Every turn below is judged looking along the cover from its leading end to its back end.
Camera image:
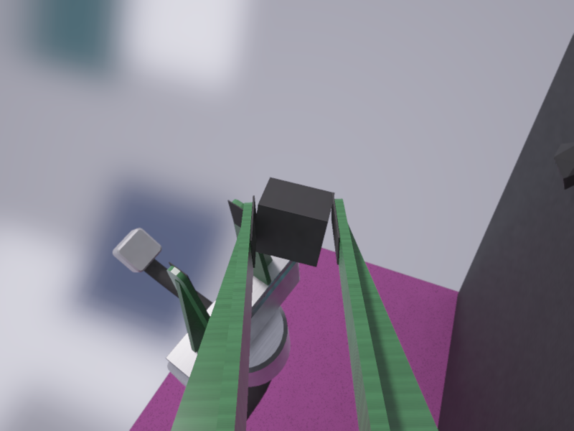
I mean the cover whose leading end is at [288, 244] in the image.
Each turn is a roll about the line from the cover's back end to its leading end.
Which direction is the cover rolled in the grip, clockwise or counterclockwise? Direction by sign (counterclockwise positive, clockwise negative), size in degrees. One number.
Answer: +13
